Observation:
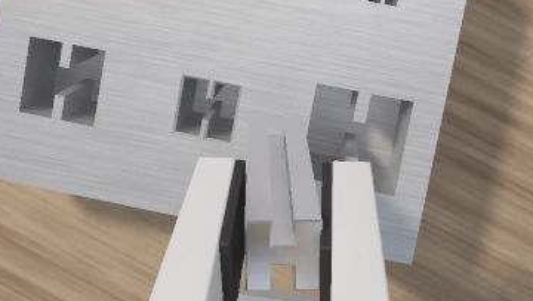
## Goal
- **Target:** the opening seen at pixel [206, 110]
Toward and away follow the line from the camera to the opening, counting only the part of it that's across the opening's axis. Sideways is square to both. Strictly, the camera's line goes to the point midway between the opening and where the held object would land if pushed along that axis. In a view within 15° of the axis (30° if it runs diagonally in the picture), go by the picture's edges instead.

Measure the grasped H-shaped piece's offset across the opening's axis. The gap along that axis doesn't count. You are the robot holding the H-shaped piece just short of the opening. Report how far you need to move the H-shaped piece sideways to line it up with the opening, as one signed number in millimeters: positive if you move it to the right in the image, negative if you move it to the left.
-20.7 mm
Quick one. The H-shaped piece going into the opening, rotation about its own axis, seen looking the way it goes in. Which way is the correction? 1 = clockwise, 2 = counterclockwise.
1
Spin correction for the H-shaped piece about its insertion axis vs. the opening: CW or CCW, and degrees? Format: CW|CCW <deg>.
CW 10
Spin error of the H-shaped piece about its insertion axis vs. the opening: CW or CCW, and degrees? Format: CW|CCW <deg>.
CCW 10
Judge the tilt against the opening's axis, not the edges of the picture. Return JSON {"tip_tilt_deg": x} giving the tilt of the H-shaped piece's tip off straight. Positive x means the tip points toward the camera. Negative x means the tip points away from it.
{"tip_tilt_deg": 2}
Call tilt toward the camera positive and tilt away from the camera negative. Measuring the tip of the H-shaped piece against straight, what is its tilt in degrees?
+2°
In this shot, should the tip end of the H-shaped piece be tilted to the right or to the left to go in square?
It should be tilted to the right.
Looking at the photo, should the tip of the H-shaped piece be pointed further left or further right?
It should be pointed further right.
